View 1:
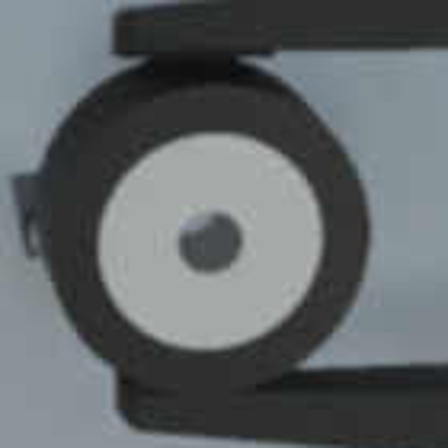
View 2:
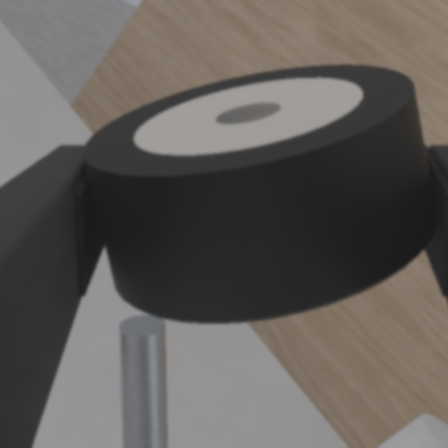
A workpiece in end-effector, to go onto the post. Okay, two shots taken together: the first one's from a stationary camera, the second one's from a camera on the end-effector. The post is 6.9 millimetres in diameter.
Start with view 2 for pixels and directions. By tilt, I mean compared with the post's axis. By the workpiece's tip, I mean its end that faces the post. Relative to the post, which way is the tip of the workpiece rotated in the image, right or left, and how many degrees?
Right, 11 degrees
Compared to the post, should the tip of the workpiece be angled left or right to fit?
Left.
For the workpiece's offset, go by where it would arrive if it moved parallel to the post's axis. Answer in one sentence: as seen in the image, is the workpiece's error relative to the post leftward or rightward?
Its error is rightward.
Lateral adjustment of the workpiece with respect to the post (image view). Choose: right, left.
Left
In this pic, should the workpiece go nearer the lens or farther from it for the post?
Farther
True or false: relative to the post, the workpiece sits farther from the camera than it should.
False
